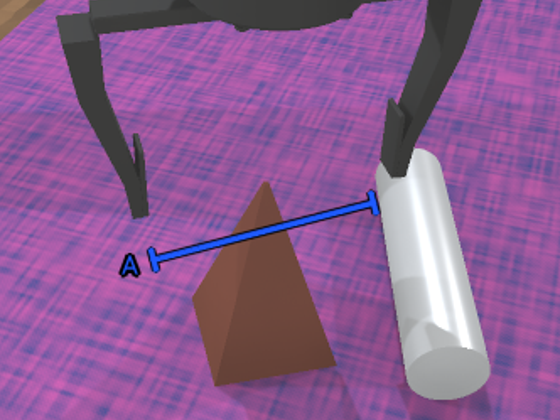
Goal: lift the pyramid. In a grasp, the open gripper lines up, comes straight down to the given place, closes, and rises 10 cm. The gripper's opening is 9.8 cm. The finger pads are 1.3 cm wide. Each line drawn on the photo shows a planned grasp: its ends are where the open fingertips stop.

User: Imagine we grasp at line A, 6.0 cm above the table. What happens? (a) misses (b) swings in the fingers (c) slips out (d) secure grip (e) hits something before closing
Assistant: d
